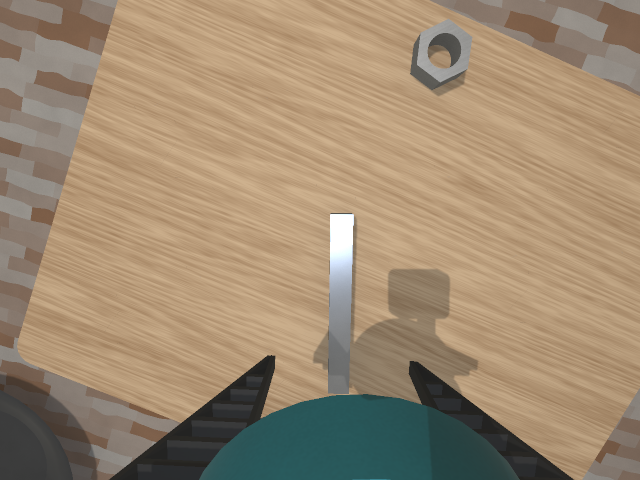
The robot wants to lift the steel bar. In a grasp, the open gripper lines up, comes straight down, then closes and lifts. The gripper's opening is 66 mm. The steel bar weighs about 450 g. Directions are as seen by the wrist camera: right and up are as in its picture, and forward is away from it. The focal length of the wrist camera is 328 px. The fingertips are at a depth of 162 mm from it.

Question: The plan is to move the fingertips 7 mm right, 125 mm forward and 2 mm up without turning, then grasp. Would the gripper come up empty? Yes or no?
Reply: No

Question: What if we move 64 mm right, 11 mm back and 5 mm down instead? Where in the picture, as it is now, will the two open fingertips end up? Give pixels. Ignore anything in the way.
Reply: (409, 380) and (554, 387)

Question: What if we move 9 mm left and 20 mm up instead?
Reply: (257, 320) and (391, 325)

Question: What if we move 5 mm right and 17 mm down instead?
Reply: (284, 395) and (418, 401)

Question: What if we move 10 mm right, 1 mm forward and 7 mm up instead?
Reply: (294, 345) and (427, 351)
